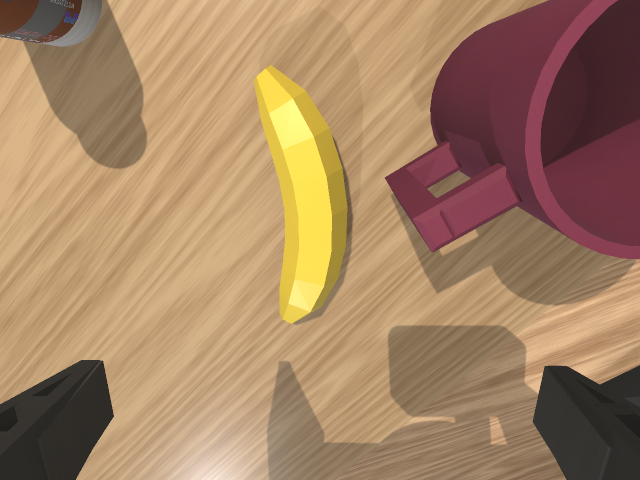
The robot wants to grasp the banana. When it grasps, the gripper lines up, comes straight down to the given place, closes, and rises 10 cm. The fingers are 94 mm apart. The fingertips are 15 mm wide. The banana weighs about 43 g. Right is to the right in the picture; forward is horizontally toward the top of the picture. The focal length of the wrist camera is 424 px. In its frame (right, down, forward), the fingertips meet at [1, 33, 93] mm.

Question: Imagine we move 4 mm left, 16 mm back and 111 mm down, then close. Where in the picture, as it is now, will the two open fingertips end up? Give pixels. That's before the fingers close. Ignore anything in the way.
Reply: [217, 263] and [413, 265]

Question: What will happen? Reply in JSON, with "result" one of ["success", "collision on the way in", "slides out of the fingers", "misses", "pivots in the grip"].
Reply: {"result": "success"}
